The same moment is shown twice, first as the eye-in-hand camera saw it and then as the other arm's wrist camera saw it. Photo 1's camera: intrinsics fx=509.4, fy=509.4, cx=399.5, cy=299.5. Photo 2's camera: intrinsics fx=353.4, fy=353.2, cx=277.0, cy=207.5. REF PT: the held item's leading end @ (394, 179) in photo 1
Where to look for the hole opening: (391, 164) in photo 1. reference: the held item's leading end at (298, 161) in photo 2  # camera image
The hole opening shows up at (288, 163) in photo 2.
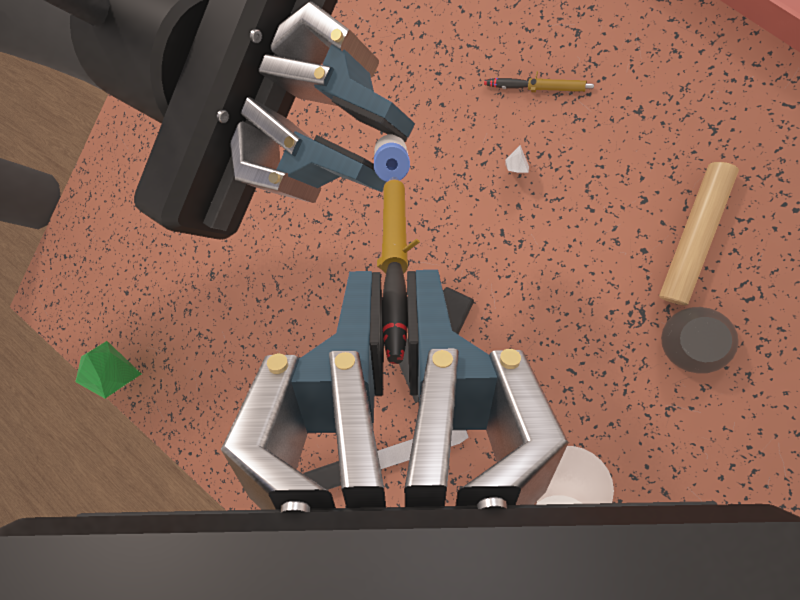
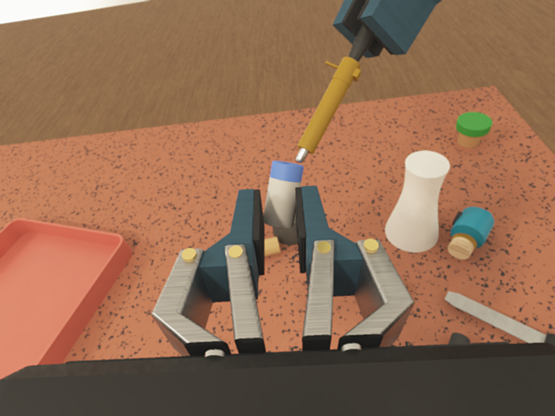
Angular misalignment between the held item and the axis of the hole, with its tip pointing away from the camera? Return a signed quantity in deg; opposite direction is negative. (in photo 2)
-9
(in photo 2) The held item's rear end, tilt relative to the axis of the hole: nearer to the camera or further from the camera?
Further
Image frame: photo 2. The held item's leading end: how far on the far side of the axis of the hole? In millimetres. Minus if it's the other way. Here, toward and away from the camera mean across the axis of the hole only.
3.3
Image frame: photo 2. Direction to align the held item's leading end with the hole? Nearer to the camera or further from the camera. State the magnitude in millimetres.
Nearer, 3.3 mm
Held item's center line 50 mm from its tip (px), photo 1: (394, 276)
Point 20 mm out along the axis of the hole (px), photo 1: (393, 177)
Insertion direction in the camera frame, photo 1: [-0.04, -0.45, 0.89]
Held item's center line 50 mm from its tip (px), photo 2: (356, 53)
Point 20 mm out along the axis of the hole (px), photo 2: (297, 113)
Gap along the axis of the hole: 1.1 mm
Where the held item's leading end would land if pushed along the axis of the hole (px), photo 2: (298, 164)
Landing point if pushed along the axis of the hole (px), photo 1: (394, 179)
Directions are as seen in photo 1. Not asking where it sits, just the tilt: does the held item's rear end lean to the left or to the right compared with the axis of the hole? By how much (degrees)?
Left, 1 degree
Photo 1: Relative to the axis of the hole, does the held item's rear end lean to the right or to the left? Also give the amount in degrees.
Left, 1 degree
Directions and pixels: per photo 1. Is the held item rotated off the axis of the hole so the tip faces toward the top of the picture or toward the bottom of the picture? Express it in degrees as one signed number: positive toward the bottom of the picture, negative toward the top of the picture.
-20
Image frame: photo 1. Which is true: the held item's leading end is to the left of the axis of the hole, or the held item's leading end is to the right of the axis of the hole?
Right
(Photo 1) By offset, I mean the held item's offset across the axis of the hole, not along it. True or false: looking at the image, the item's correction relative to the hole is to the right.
False
